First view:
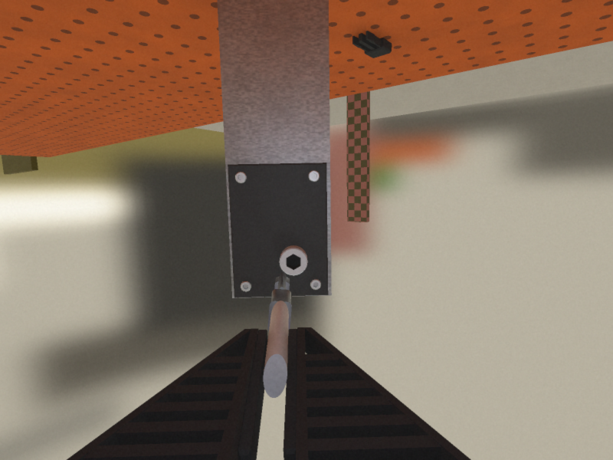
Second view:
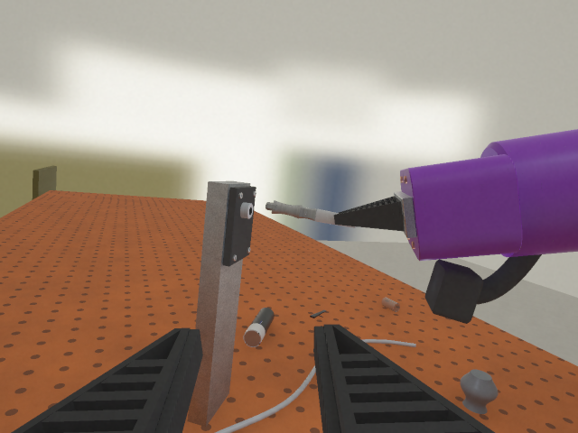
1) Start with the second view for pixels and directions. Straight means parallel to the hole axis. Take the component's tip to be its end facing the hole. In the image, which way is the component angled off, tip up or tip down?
Tip up
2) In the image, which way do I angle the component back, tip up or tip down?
Tip down
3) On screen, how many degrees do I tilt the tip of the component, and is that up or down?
3°, down
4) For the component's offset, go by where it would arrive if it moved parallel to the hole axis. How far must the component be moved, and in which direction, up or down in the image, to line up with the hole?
6 mm down
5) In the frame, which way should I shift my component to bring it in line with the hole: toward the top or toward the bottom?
bottom
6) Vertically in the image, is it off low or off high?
High
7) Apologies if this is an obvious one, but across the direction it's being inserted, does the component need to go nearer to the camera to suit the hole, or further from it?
nearer
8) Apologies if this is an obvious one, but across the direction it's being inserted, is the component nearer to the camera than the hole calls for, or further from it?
further
